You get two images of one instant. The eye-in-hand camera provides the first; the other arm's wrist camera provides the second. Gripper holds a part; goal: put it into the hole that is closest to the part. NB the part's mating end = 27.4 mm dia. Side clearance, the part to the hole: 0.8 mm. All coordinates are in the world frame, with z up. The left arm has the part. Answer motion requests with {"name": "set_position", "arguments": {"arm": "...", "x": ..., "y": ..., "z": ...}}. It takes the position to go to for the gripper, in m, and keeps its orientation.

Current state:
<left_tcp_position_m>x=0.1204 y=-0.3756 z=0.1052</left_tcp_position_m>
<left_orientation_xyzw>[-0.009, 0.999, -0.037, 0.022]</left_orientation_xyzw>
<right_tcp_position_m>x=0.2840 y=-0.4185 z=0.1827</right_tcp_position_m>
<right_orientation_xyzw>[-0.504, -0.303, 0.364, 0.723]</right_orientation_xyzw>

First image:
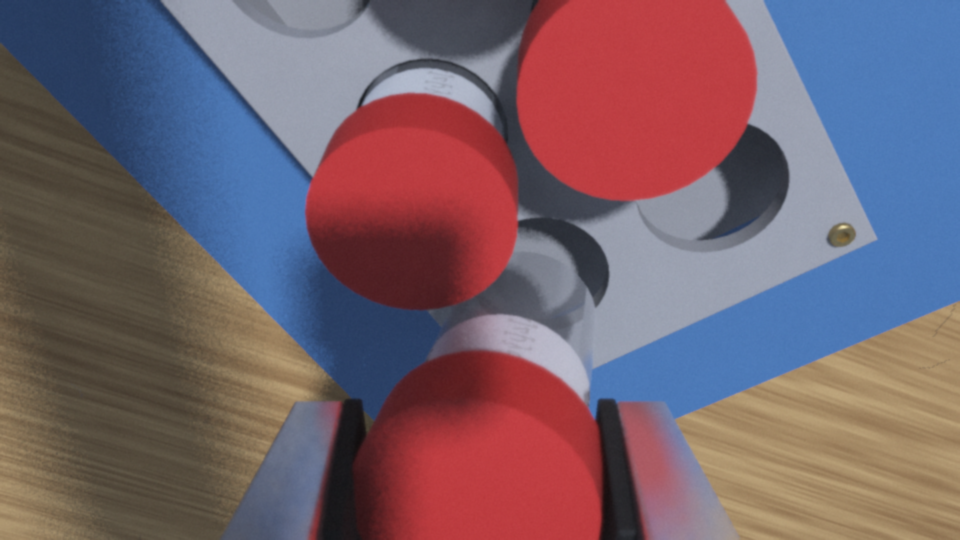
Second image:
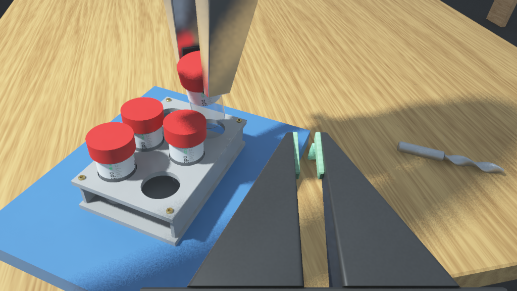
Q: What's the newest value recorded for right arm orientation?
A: [-0.504, -0.303, 0.364, 0.723]
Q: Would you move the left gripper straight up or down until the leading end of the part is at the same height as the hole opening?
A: {"name": "set_position", "arguments": {"arm": "left", "x": 0.1204, "y": -0.3756, "z": 0.0910}}
